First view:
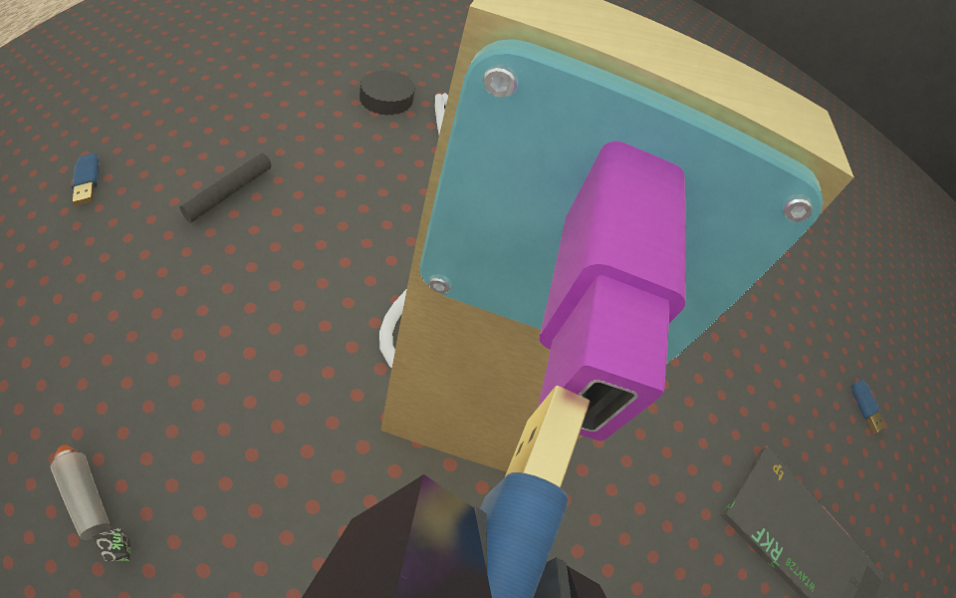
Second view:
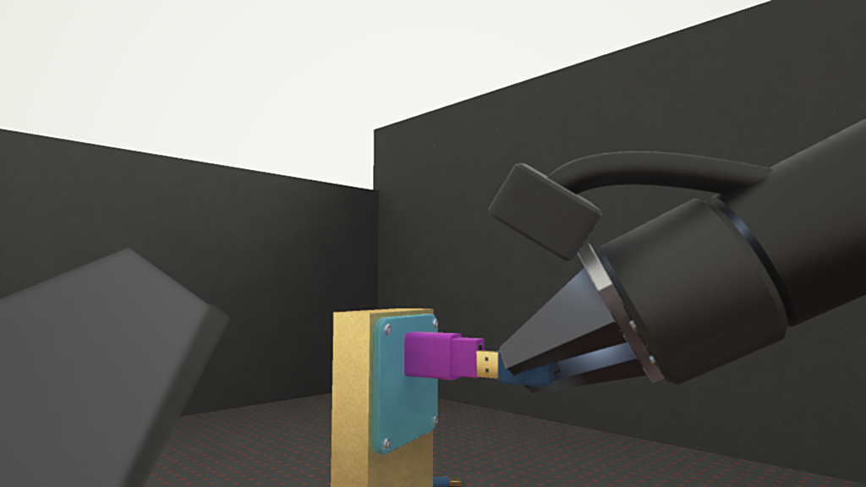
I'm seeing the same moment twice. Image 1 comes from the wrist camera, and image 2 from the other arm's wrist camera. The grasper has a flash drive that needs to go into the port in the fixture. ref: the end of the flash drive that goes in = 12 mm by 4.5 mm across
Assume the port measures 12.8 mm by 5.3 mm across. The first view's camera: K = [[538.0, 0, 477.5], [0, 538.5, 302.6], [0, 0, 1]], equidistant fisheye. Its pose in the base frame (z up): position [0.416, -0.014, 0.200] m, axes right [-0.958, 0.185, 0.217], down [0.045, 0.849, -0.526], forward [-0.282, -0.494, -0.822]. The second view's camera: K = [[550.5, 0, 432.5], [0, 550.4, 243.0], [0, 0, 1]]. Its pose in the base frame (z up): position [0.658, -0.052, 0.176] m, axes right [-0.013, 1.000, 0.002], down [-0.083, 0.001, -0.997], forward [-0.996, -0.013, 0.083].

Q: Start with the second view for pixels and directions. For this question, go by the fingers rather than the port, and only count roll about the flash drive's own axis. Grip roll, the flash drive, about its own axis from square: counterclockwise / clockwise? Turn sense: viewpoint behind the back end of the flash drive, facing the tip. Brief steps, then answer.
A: Across its tip, its midline runs from (478, 350) to (479, 375)
Square in the fingers, that would run from (481, 351) to (475, 375)
So it's rolled about 30° counterclockwise
So: counterclockwise
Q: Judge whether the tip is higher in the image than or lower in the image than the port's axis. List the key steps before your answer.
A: Tip at (478, 363), port at (480, 357)
Gap along the axis ≈ 0.8 mm
Pushed straight in, it lands at (477, 363)
Its miss has a component of 5.5 px down in the image
Scale that way ≈ 2.1 px/mm
Offset = 5.5 / 2.1 = 2.6 mm
So: lower
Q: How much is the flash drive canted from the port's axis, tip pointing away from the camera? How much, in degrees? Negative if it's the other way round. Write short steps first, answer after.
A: If it were straight, the flash drive would be seen about 68° from end-on
It's seen about 61° from end-on
Its back end leans 68 - 61 = 7° closer to the camera, so its tip points farther from the camera
So: 7
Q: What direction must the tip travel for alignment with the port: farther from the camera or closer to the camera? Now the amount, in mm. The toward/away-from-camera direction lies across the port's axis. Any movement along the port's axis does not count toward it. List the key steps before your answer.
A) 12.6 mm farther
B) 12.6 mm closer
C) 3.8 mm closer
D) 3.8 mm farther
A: The second view: tip at (478, 363), port at (480, 357)
The first view: tip at (557, 410), port at (594, 408)
Let g be the gap along the axis, d the offset away from the second view's camera, and s the offset downward in the second view
s ≈ 2.6 mm
In the second view it looks -0.6 mm out along the axis: 0.93 g + 0.37 d = -0.6
In the first view it looks -4.6 mm across the axis (right is positive): 0.89 d - 0.46 s = -4.6
Solving: g = 0.9 mm, d = -3.8 mm
So: D
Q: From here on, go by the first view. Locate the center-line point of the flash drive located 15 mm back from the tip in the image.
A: (515, 518)
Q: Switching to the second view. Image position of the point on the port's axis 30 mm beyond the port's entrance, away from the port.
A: (540, 361)
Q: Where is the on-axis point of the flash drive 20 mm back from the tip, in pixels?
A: (516, 366)
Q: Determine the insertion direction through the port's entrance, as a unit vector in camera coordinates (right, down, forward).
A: [-0.89, 0.03, 0.45]
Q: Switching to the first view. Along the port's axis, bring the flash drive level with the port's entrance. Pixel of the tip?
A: (558, 404)
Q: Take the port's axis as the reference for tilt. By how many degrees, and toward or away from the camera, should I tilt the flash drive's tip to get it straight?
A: 3 degrees, toward the camera.
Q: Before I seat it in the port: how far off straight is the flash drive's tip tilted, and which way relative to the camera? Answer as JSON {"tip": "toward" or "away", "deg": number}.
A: {"tip": "away", "deg": 3}
